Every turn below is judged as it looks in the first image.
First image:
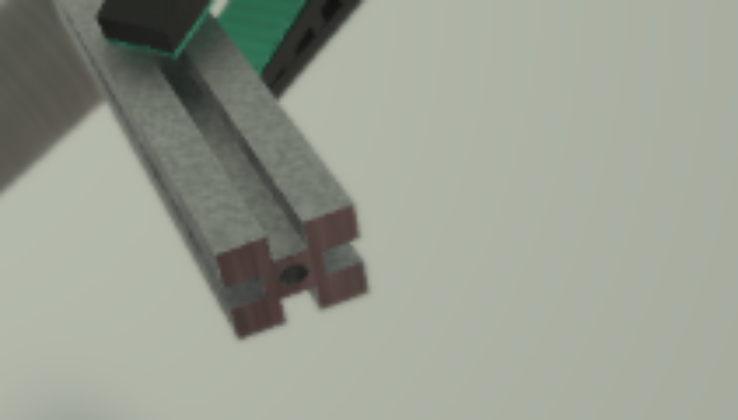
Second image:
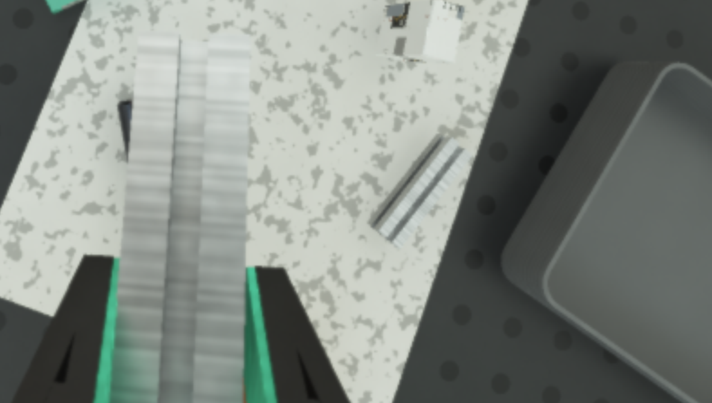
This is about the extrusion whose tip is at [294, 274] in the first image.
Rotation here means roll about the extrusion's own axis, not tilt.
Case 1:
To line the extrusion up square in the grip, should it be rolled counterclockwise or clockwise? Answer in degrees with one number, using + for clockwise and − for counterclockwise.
-6
